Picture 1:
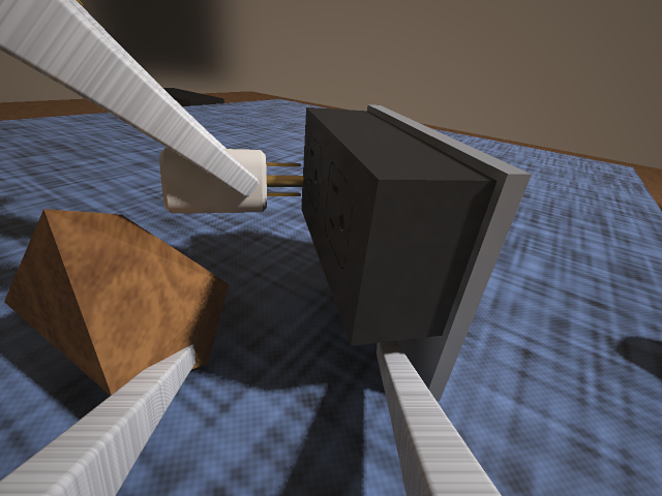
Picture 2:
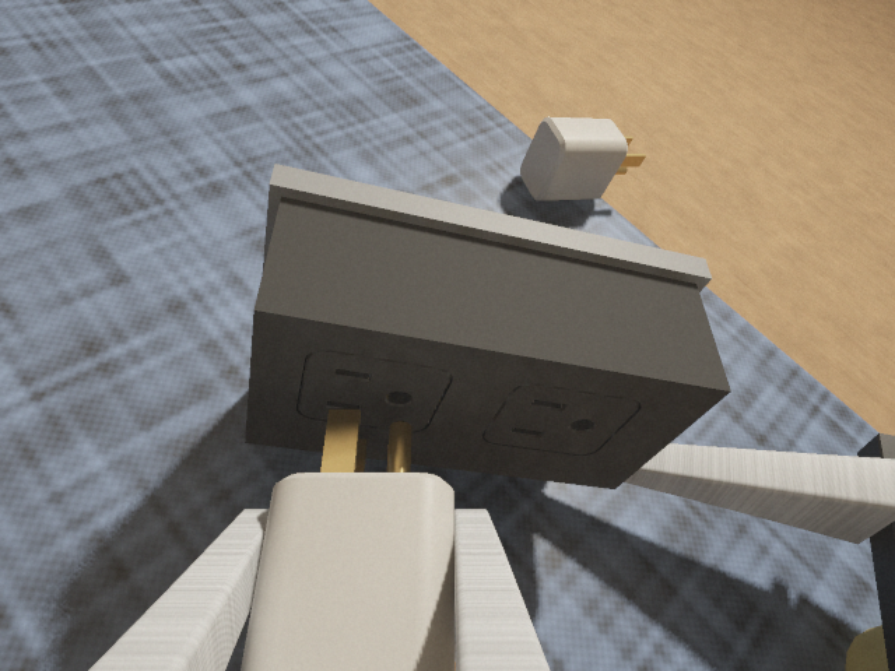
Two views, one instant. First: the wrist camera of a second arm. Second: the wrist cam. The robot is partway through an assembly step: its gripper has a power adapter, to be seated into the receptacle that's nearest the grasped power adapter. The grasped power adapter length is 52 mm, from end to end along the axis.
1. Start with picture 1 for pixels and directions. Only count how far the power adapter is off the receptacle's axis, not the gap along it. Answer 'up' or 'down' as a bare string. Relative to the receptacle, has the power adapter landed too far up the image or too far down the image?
down
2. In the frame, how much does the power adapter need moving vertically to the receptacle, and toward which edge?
3.9 mm, toward the top edge
